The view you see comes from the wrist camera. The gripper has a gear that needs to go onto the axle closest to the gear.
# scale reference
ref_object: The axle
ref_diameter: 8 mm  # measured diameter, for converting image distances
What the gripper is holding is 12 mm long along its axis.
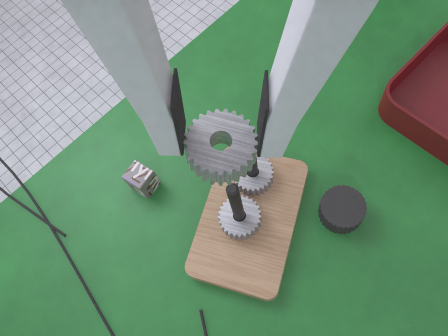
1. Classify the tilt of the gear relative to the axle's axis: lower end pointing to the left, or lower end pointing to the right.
left
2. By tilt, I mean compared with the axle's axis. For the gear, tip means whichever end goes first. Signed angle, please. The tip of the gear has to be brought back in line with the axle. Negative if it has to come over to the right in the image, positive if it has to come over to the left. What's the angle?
-7°
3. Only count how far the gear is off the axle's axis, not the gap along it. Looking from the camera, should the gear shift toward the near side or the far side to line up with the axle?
Far side
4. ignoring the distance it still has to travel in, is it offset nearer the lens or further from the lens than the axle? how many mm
nearer the lens, 8.9 mm
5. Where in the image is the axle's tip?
[232, 188]
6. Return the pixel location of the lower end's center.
[221, 152]
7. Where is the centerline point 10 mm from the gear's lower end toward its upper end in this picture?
[221, 142]
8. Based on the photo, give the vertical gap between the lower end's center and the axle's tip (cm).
6.49
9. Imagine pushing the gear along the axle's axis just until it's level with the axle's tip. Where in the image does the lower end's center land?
[235, 202]
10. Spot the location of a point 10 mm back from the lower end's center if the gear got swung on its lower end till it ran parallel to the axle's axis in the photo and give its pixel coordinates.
[218, 142]
